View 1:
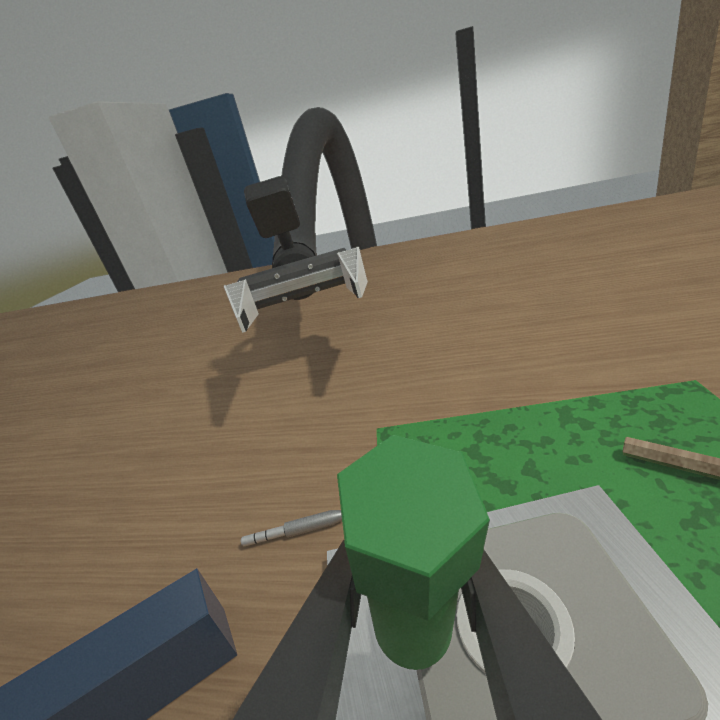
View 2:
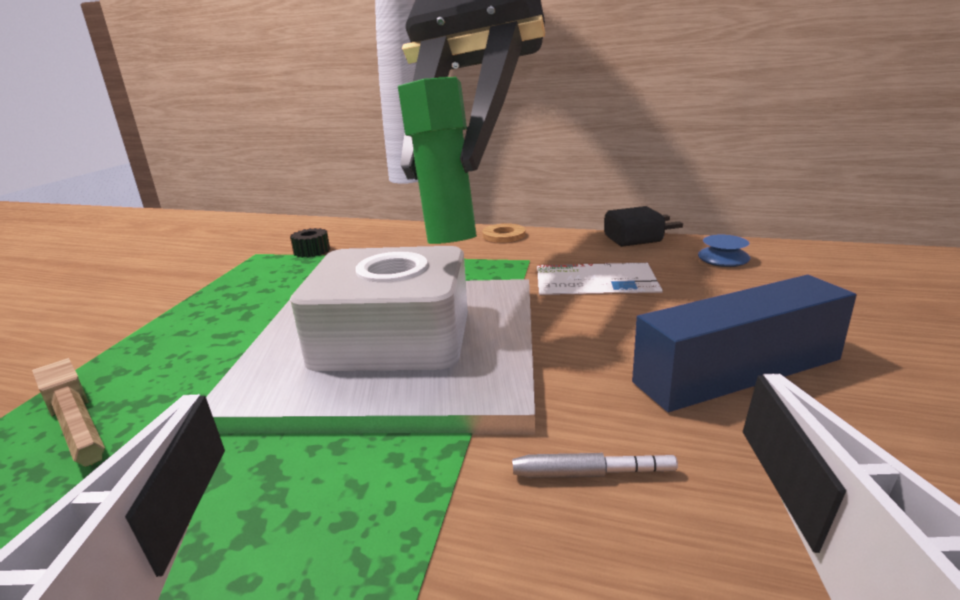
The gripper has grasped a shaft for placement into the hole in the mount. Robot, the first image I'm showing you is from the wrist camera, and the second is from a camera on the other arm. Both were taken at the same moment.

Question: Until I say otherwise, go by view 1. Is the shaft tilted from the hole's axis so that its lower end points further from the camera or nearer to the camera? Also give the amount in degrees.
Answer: 10.6° further

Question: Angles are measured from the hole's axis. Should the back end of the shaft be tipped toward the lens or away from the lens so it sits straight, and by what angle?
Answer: Away from the lens, 10.6°

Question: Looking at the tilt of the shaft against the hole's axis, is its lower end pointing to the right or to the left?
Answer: left

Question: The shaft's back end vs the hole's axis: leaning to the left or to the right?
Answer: right

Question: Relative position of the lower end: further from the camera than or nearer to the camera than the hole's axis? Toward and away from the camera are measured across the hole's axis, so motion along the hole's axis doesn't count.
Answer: nearer
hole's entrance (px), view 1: (512,620)
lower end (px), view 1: (412,622)
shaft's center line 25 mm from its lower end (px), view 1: (411,594)
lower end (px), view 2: (452,239)
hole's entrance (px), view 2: (391,264)
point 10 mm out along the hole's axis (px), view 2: (389,247)
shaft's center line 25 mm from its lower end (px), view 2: (445,193)
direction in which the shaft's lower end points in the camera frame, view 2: [0.13, 0.97, 0.22]
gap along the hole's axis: 1.37 cm
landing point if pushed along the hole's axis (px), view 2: (454,262)
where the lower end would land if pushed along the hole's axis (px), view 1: (418,642)

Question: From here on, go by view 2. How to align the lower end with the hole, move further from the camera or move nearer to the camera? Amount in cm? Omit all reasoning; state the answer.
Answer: 0.71 cm further

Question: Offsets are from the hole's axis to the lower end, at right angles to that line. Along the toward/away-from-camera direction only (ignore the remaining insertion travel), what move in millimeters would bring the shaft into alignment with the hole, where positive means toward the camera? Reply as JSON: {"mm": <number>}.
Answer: {"mm": -7.1}
